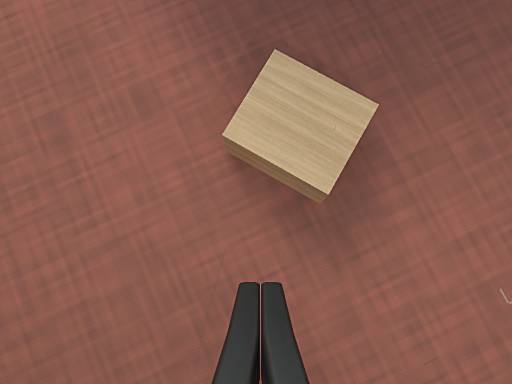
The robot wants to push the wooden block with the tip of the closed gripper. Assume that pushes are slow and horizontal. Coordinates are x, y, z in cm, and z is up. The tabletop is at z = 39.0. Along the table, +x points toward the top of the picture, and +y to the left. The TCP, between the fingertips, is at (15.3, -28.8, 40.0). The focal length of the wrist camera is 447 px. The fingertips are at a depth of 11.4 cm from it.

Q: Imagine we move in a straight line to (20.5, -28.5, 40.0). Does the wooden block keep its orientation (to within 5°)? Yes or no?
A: No
